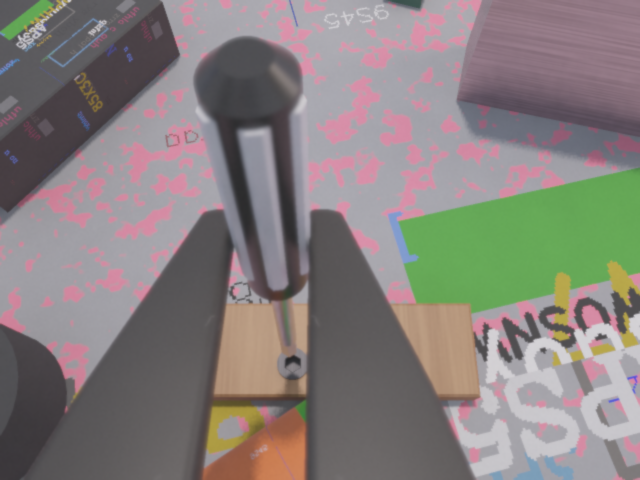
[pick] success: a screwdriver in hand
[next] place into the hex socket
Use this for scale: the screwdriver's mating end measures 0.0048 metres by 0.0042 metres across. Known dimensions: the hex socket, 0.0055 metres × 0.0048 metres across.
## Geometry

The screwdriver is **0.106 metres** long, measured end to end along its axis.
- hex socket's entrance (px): (292, 363)
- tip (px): (289, 349)
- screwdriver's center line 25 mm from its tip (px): (284, 317)
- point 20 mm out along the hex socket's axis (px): (289, 350)
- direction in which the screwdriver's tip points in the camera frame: [0.00, 0.48, 0.88]
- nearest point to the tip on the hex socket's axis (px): (289, 349)
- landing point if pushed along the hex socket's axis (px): (292, 362)

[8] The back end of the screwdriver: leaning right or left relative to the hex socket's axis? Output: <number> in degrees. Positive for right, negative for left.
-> 0

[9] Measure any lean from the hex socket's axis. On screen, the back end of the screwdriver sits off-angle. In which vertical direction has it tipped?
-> Up

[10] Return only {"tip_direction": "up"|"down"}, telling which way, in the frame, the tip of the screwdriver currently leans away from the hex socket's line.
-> {"tip_direction": "down"}

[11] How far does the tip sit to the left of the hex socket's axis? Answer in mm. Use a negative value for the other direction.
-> 0
